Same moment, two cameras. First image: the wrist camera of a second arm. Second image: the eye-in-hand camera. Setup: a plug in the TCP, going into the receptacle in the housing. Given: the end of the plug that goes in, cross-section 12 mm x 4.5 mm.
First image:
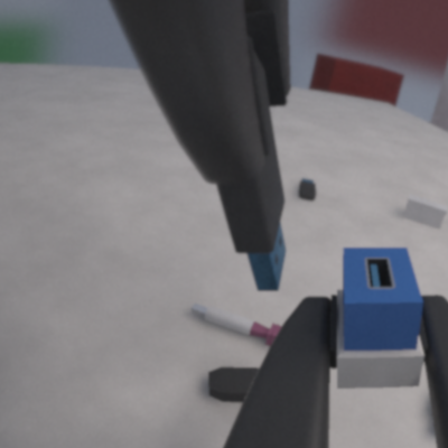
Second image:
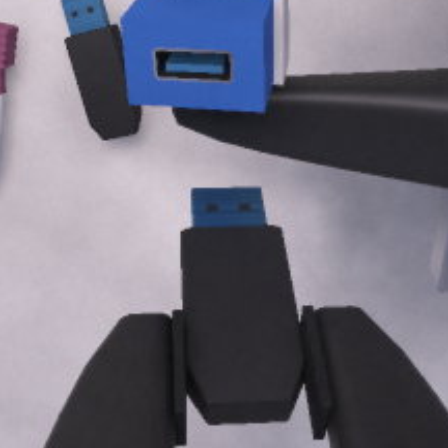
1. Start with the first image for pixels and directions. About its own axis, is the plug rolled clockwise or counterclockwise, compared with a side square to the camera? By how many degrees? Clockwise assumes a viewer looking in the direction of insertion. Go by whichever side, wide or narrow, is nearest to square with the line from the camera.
18.6 deg clockwise
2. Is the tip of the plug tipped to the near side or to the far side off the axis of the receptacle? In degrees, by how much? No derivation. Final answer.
14.3 deg to the far side
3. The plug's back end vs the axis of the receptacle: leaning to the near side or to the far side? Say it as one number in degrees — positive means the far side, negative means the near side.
-14.3
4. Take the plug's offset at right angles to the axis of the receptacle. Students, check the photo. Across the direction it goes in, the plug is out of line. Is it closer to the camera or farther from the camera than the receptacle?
Closer
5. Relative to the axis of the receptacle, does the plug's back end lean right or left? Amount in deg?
4.2 deg left
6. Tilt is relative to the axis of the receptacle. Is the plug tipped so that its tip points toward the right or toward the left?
Its tip points toward the right.
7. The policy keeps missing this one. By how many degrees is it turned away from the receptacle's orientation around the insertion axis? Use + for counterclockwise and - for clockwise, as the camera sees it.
-2.9°
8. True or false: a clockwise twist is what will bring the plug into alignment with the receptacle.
False
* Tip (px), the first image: (272, 270)
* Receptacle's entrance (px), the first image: (379, 272)
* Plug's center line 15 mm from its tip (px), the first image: (259, 214)
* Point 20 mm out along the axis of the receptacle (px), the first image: (383, 188)
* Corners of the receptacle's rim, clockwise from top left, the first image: (366, 258), (387, 258), (392, 287), (370, 287)
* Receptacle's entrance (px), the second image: (192, 65)
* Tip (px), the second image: (225, 197)
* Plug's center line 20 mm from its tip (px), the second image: (234, 276)
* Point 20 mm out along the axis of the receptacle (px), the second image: (162, 123)
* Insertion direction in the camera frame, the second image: [0.24, -0.50, 0.83]
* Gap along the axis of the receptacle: 3.8 mm
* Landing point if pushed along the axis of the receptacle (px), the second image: (229, 185)
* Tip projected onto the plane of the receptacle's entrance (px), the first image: (273, 285)
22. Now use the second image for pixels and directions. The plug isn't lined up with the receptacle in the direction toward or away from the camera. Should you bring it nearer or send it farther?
Nearer
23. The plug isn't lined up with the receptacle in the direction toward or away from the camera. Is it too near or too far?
Too far
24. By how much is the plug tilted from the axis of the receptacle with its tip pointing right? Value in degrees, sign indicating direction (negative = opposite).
-14.8
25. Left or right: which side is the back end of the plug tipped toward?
Right
